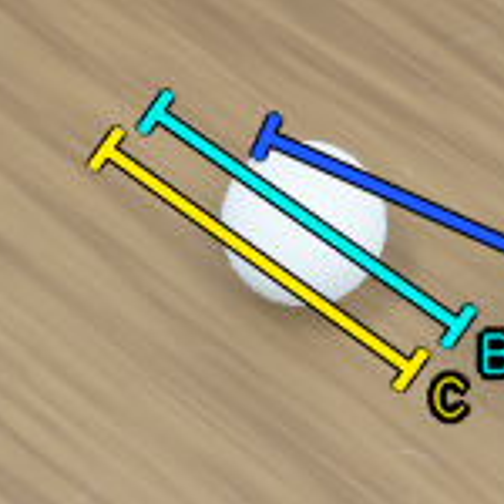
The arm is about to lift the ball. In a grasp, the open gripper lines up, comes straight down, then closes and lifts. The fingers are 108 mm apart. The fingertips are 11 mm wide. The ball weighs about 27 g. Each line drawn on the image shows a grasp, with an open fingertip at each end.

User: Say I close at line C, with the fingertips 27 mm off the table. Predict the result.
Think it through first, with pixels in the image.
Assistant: Open fingertips: (106, 149) and (410, 369)
Way in: clear.
The fingers overlap it by 12 mm from their tips.
They meet a corner or a slope.
That's too steep for friction to hold.
Answer: It slips out as the fingers close.
